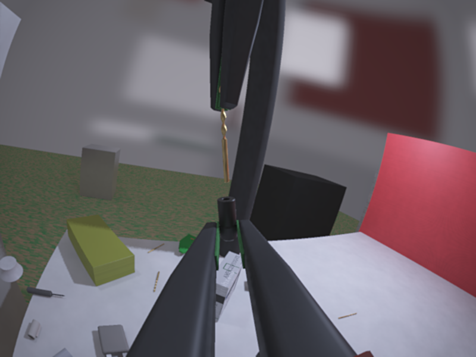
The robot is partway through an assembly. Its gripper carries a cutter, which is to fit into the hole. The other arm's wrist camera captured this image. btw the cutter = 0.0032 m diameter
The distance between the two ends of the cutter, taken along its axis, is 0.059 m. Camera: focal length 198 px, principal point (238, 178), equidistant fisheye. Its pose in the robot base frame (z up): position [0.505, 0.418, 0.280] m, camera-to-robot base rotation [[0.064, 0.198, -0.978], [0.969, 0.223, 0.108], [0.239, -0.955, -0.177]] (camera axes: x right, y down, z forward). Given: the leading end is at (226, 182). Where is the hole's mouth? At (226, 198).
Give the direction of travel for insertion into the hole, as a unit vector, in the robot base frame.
[0.00, 0.29, -0.96]
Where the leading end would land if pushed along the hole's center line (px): (227, 195)
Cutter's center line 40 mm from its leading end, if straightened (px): (223, 117)
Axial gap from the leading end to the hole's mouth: 9 mm
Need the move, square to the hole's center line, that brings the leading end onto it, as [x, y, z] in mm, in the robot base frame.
[6.7, -1.1, -0.3]
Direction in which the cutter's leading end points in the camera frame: [0.05, 0.98, 0.20]
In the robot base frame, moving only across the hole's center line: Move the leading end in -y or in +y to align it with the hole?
-y
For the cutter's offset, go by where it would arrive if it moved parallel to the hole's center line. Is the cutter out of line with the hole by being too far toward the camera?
No
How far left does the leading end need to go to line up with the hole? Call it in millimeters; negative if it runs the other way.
1
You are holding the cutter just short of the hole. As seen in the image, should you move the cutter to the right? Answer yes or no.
No
